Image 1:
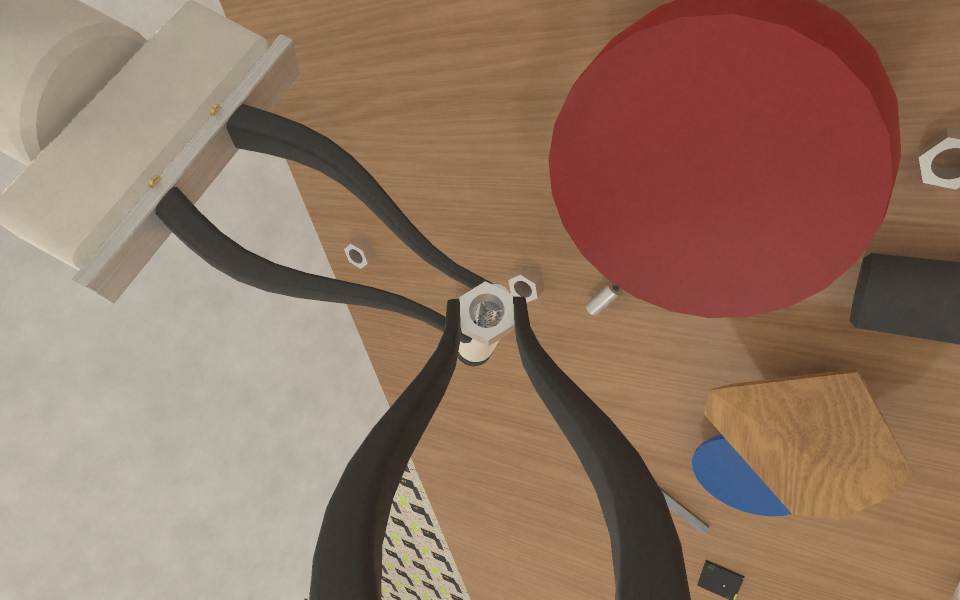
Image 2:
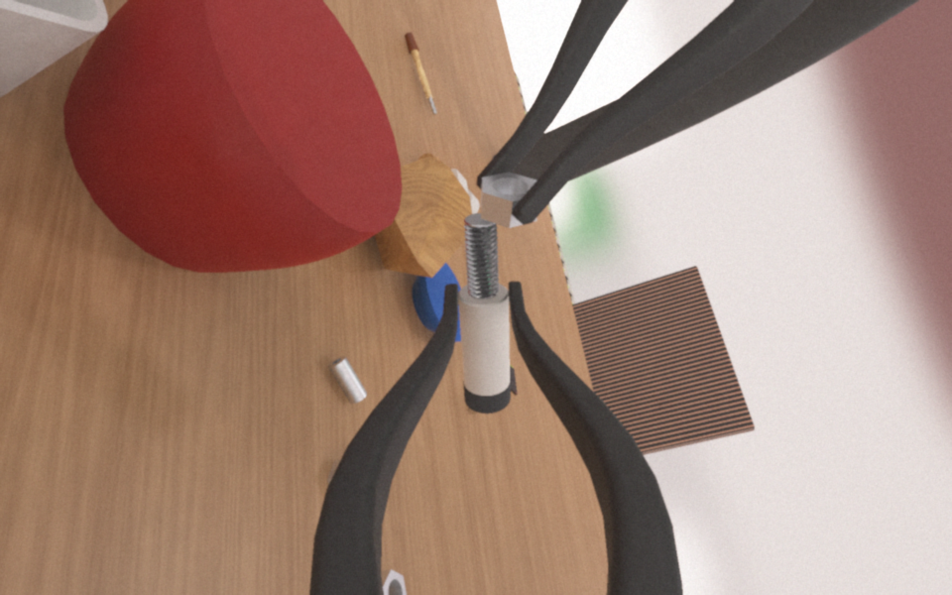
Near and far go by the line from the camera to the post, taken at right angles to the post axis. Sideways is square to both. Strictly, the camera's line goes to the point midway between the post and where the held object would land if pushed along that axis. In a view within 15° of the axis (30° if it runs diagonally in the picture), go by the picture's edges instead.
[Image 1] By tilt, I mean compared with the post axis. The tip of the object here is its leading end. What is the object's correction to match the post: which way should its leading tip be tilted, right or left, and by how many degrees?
Left, 7 degrees
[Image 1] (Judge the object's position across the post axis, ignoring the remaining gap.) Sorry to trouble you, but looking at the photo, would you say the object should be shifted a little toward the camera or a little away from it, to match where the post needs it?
away
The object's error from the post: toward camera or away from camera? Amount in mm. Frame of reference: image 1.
Toward camera, 8.1 mm.
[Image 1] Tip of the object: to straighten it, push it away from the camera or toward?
Toward
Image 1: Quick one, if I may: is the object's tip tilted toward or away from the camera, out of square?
Away
